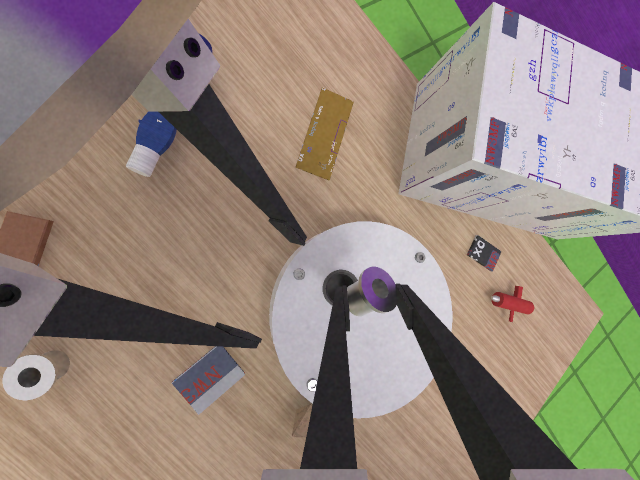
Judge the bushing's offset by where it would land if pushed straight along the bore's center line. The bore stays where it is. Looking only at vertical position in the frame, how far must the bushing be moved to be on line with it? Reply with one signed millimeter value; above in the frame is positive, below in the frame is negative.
+3.6 mm
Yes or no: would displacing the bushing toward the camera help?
No
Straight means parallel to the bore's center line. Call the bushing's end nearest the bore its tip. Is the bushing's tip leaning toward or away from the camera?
It's leaning toward the camera.
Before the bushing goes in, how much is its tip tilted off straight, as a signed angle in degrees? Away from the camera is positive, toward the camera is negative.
-12°
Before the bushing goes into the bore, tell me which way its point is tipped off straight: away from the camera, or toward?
Toward
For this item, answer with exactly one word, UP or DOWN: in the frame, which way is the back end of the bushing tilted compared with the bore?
UP
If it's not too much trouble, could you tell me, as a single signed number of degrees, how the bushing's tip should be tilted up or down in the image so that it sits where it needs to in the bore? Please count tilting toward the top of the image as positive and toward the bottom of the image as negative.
+28°
